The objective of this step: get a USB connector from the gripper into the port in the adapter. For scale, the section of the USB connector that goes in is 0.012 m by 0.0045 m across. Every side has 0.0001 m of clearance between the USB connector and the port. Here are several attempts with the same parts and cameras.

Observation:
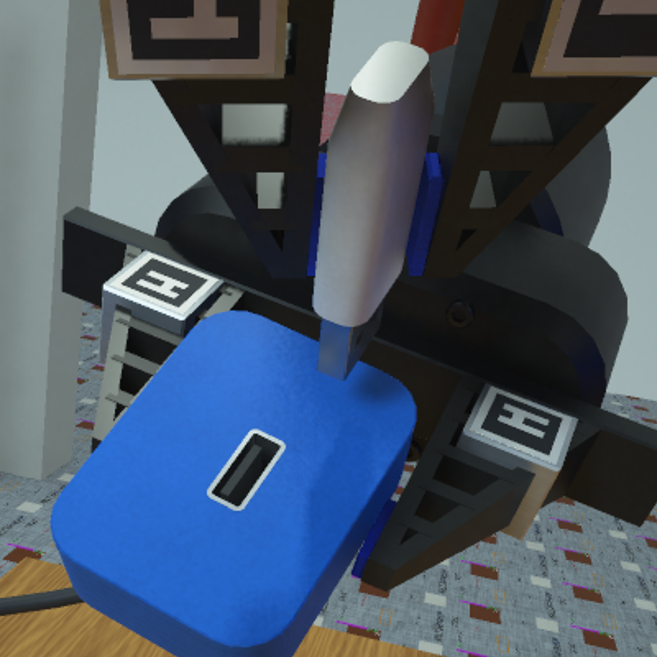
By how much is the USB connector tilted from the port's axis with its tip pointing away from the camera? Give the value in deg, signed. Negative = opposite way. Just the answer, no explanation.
-3
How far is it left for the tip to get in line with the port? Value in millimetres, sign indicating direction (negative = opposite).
13.5
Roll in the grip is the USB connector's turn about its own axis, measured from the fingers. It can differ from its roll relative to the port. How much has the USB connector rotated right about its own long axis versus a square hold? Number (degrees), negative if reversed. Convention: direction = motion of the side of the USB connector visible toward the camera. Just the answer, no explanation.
-30
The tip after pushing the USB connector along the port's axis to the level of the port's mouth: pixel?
[343, 385]

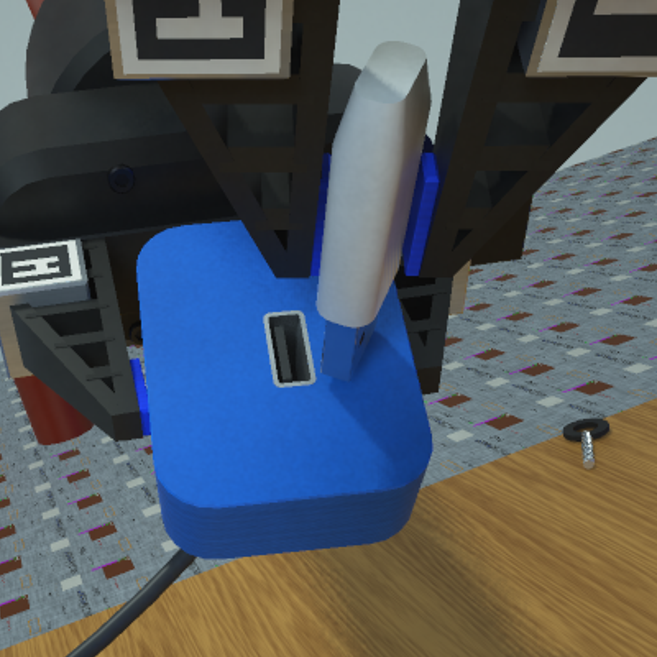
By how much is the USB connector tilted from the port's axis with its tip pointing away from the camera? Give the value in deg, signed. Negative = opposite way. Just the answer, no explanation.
-4
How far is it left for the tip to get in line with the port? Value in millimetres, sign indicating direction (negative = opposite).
8.5
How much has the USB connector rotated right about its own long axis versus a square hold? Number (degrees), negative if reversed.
-23
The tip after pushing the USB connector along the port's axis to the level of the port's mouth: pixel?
[347, 352]

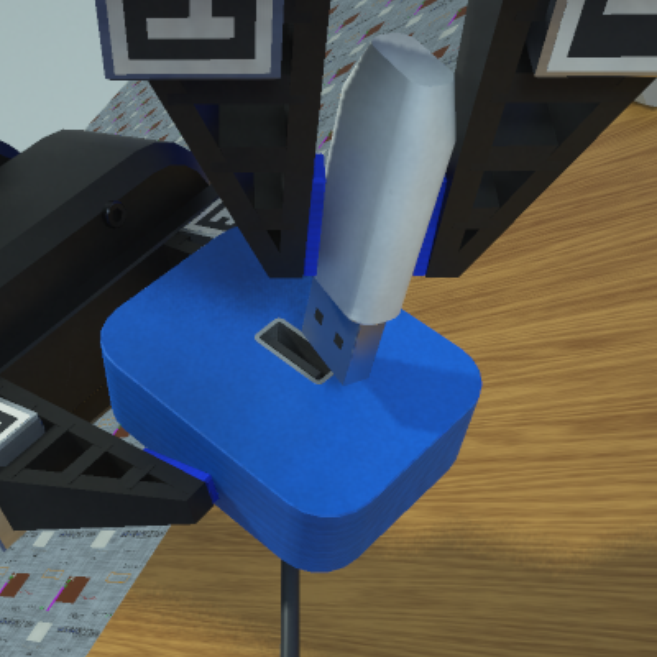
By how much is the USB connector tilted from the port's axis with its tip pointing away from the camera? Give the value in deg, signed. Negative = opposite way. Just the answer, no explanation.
-6
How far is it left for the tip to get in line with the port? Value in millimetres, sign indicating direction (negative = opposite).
5.3
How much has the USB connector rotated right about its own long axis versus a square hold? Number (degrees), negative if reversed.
28
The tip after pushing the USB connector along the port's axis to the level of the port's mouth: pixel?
[331, 376]

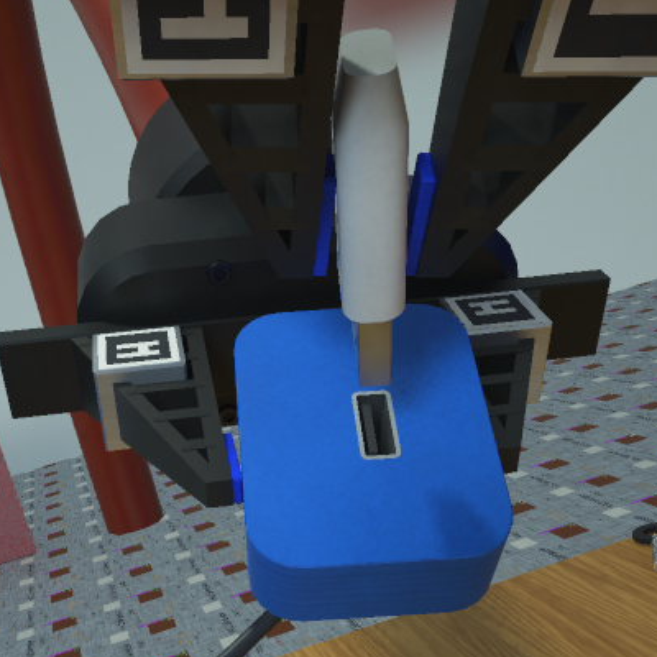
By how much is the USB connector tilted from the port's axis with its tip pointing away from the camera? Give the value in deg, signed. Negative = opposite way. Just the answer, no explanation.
-5
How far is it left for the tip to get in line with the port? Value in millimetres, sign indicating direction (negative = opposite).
-1.8
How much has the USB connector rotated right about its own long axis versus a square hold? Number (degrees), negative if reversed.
-1
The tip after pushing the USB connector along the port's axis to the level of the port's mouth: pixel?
[364, 422]

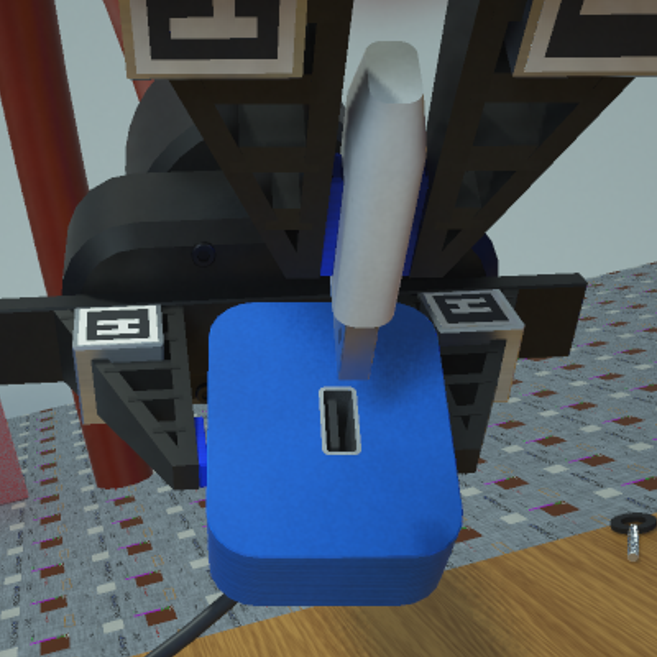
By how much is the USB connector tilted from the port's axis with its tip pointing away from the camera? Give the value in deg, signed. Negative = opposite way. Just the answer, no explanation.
0
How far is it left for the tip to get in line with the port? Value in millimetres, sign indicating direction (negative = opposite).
0.0
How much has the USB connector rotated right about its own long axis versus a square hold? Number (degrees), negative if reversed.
0
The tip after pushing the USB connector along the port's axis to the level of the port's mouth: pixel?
[339, 420]

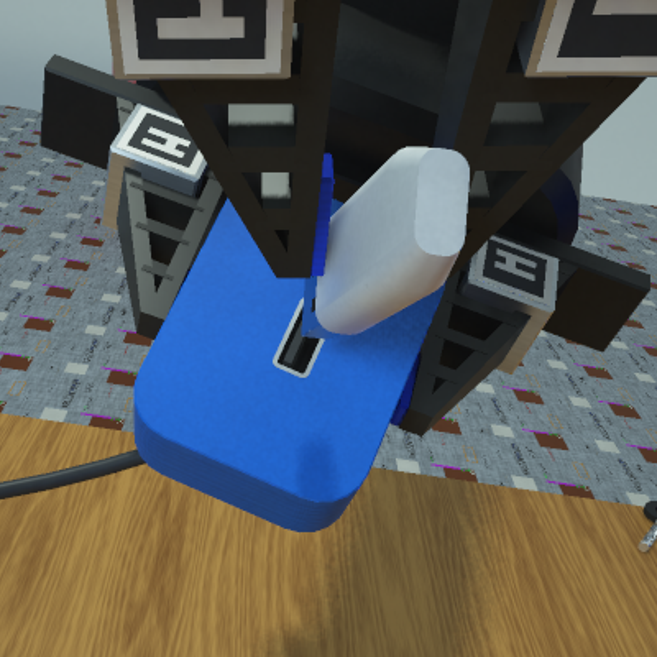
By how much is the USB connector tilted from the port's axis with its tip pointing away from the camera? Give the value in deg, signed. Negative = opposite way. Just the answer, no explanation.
15
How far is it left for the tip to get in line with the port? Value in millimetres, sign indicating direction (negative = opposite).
0.0
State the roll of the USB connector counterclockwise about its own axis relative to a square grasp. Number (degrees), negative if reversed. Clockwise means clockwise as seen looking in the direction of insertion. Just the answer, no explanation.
-4
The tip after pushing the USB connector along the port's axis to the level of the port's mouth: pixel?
[304, 336]

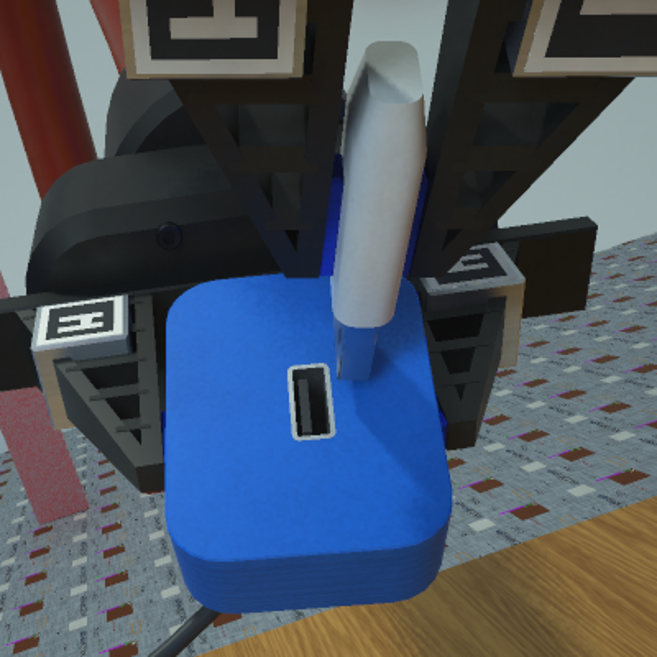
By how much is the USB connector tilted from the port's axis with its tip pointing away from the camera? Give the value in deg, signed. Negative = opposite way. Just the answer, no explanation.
-1
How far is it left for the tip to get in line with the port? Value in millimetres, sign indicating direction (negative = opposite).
5.8
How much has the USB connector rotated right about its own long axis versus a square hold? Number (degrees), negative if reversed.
0
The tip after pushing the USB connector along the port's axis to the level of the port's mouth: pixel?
[350, 359]

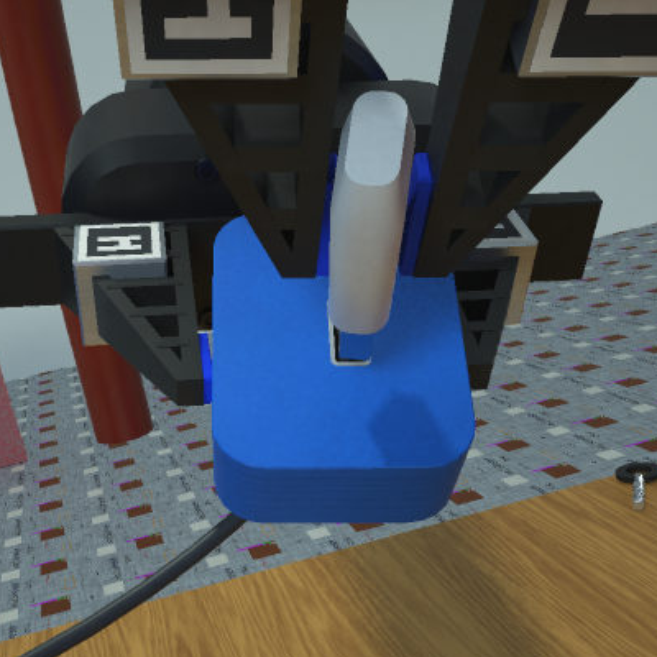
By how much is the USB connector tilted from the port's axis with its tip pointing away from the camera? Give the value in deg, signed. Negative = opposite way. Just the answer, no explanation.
17
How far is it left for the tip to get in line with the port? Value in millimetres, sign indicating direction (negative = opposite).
1.4
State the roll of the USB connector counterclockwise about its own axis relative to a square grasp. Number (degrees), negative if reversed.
-9
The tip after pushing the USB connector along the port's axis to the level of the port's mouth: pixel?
[354, 353]
